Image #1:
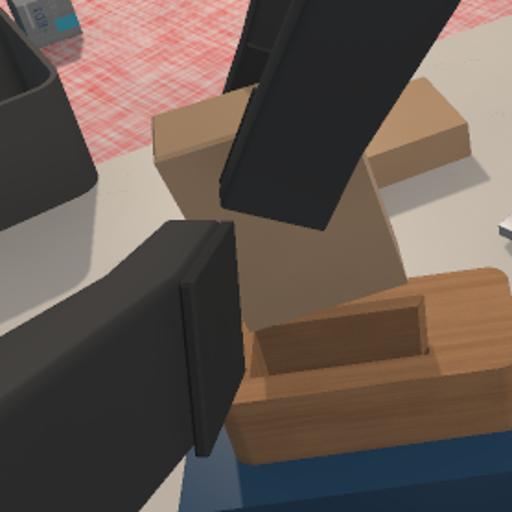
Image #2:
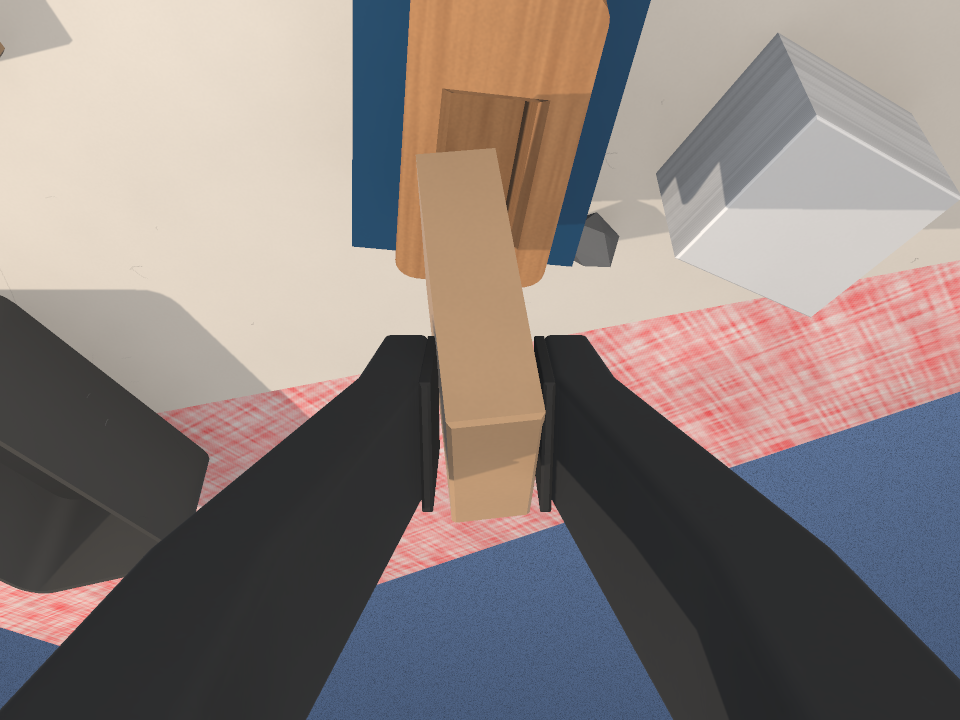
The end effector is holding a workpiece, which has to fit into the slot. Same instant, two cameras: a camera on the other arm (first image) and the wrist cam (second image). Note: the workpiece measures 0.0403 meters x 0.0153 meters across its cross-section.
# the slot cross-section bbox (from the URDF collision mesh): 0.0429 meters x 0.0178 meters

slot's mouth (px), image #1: (334, 335)
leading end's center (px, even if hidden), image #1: (325, 287)
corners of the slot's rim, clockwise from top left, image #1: (252, 322), (416, 300), (420, 349), (247, 372)
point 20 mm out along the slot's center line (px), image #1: (319, 276)
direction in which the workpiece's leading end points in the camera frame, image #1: [0.19, 0.65, 0.74]
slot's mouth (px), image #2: (481, 188)
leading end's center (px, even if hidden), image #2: (457, 220)
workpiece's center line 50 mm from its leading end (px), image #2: (486, 428)
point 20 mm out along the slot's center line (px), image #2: (482, 249)
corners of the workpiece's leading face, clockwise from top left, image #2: (419, 154), (490, 148), (487, 275), (429, 280)
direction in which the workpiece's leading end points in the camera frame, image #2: [-0.12, -0.84, 0.53]
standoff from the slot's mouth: 11.7 mm
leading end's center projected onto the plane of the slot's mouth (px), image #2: (458, 185)
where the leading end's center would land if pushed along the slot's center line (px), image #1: (334, 321)
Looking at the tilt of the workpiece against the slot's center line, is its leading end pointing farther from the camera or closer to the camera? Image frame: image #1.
farther
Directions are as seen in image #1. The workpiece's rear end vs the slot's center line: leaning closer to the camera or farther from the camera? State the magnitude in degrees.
closer, 7°
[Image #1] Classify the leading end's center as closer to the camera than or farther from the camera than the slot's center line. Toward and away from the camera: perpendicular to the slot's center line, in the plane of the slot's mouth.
farther
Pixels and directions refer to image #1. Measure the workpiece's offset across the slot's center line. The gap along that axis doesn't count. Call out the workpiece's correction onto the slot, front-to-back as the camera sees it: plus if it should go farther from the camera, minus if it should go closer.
-5.3 mm
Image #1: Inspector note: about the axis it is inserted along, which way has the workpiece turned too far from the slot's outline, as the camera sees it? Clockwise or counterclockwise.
counterclockwise
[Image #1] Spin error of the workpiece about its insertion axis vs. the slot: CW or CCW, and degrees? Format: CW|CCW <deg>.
CCW 7
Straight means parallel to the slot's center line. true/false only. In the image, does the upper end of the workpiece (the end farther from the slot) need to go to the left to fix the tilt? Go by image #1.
false
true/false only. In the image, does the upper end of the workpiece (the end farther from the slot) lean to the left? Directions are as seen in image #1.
true
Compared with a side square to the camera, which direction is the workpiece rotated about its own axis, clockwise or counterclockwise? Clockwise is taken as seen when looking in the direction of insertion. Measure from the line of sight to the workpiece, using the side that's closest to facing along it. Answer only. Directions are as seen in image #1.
clockwise
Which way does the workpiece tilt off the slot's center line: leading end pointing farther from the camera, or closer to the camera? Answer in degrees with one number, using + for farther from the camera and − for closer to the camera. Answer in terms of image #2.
-7
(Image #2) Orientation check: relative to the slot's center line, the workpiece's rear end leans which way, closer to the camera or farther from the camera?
farther
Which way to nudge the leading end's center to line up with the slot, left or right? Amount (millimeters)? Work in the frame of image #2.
right, 5.3 mm
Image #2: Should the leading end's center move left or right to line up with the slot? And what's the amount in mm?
right, 5.3 mm
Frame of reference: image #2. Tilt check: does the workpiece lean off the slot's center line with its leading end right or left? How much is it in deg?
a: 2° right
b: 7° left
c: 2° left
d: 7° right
b
